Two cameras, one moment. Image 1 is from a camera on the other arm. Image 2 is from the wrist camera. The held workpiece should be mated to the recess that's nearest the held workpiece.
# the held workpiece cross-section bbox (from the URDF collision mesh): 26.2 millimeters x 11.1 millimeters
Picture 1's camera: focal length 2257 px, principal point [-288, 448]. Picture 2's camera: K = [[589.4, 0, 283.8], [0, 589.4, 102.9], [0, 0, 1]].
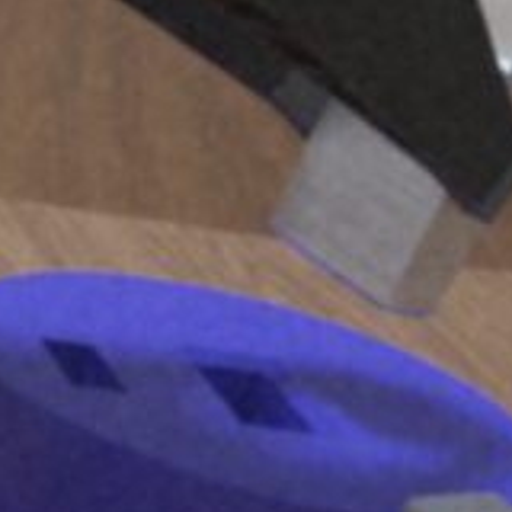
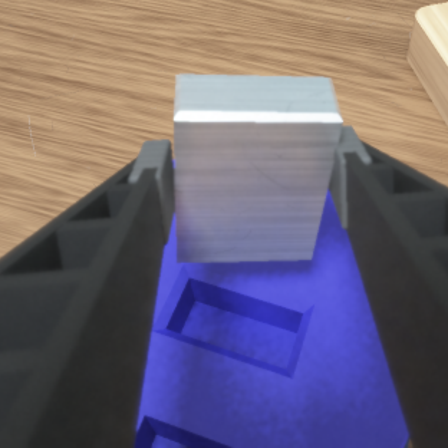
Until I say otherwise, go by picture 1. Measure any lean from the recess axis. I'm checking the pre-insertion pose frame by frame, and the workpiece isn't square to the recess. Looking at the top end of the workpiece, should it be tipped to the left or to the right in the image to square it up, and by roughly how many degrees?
To the left, about 9°

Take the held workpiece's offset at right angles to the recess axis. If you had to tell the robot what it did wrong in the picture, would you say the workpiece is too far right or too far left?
I'd say it's too far right.

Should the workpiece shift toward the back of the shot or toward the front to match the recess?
Toward the front
